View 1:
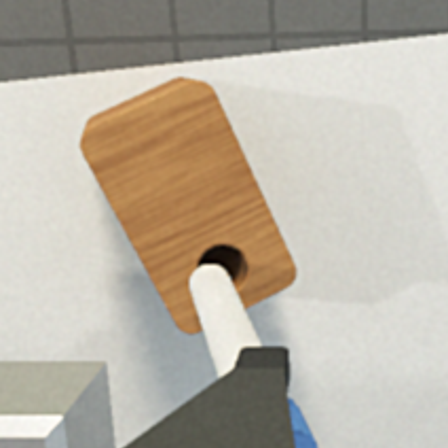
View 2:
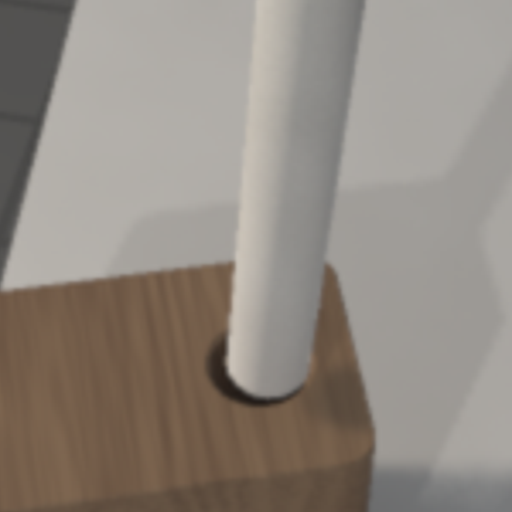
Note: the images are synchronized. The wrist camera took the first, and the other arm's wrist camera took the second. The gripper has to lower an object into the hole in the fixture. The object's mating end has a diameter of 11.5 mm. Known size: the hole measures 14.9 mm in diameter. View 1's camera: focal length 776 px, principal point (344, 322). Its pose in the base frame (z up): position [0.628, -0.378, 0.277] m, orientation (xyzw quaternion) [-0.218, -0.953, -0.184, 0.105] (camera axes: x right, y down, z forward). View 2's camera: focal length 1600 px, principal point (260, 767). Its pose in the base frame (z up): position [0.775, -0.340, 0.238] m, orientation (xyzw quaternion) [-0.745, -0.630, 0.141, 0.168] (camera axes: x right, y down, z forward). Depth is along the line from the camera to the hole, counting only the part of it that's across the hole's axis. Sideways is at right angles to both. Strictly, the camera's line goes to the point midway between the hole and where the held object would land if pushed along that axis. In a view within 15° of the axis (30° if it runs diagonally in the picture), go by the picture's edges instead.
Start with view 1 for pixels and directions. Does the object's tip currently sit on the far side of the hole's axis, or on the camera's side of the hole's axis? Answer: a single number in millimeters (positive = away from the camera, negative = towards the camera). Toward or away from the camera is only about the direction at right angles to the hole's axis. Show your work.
View 1: tip at (209, 282), hole at (223, 269)
View 2: tip at (267, 367), hole at (260, 363)
Let g be the gap along the axis, d the offset away from view 1's camera, and s the offset to the right in view 1
s ≈ -5.3 mm
In view 1 it looks 1.4 mm out along the axis: 0.28 g + 0.96 d + 0.04 s = 1.4
In view 2 it looks -0.7 mm out along the axis: 0.64 g + 0.14 d + 0.76 s = -0.7
Solving: g = 5.2 mm, d = 0.2 mm
=> 0.2
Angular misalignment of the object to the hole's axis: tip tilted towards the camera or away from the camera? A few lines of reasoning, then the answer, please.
If it were straight, the object would be seen about 16° from end-on
It's seen about 20° from end-on
Its rear end leans 20 - 16 = 4° away from the camera, so its tip points towards the camera
=> towards
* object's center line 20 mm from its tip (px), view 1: (219, 307)
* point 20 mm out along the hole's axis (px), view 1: (233, 287)
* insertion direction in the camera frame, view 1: [-0.28, -0.30, 0.91]
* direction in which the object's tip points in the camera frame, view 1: [-0.28, -0.37, 0.89]
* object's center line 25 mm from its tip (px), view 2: (282, 241)
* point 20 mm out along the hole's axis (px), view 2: (260, 265)
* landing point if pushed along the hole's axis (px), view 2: (267, 391)
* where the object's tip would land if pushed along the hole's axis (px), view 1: (207, 278)
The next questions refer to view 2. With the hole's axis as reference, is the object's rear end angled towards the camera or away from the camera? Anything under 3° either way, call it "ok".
ok
